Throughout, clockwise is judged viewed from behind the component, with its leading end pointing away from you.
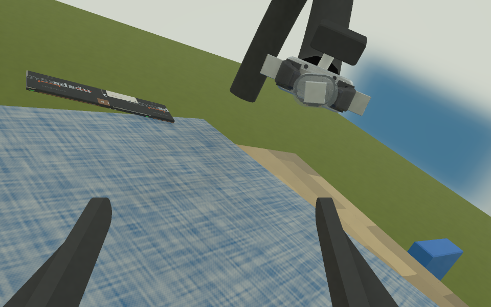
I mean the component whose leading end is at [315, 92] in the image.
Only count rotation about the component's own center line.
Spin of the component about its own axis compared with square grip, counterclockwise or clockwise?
Clockwise
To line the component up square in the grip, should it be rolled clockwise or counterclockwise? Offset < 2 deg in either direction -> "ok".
Counterclockwise
